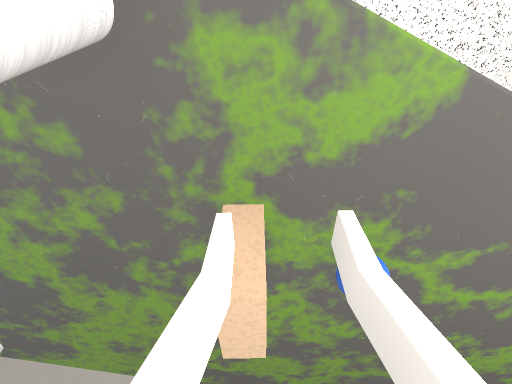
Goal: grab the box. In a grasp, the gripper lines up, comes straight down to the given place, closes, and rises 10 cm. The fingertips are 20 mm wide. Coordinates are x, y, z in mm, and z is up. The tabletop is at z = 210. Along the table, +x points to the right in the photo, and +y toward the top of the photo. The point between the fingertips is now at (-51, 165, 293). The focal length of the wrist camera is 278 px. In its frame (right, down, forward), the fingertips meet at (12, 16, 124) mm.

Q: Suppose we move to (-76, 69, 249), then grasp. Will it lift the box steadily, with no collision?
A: Yes.

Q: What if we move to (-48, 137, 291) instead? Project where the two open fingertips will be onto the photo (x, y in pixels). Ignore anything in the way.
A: (243, 265) and (331, 264)

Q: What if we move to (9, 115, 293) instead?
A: (345, 292) and (426, 291)

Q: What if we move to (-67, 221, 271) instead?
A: (189, 86) and (307, 83)

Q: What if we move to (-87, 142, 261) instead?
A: (178, 217) and (254, 216)

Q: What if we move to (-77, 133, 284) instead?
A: (189, 259) and (272, 257)

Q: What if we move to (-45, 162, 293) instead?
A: (248, 233) and (348, 231)

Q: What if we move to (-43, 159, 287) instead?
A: (251, 228) and (346, 226)
